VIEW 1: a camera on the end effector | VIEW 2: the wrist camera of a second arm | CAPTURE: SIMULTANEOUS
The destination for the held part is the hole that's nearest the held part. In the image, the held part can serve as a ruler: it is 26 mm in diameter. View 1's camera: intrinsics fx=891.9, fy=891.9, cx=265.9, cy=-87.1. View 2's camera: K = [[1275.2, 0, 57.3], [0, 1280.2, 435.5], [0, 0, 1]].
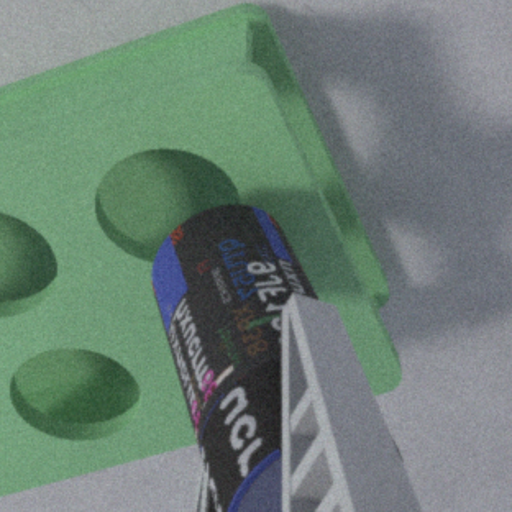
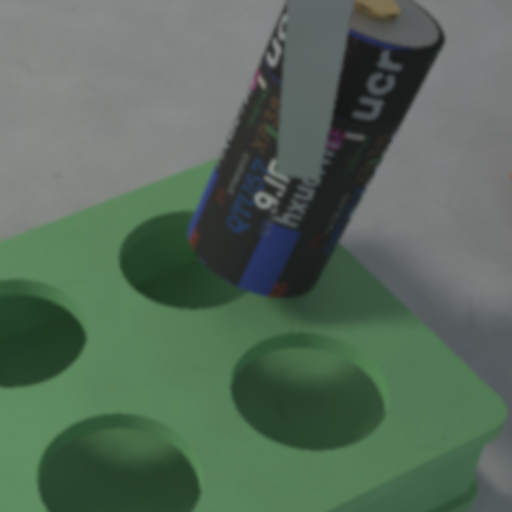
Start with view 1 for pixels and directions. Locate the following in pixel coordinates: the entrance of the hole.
[168, 208]
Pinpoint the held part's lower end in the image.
[220, 263]
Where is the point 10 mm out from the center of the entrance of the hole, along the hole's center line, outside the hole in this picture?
[162, 247]
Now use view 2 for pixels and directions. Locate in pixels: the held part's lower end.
[252, 254]
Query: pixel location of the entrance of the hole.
[190, 258]
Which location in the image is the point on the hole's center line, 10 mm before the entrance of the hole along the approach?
[193, 218]
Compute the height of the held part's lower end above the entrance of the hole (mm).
6.3 mm
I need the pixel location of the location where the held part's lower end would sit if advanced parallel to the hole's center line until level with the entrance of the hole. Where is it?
[249, 279]
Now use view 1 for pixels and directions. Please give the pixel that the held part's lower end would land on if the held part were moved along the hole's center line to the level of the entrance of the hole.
[221, 238]
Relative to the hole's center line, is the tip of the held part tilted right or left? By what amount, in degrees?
Left, 17.7°
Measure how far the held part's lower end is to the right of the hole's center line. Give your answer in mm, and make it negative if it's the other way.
10.8
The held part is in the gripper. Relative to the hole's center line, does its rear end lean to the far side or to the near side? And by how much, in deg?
Near side, 7.0°
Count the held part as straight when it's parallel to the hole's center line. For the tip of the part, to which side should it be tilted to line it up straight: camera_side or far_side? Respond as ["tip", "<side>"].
["tip", "camera_side"]
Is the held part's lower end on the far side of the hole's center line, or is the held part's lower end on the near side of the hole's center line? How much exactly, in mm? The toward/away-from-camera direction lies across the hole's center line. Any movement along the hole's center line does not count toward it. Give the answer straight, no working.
Far side, 6.1 mm
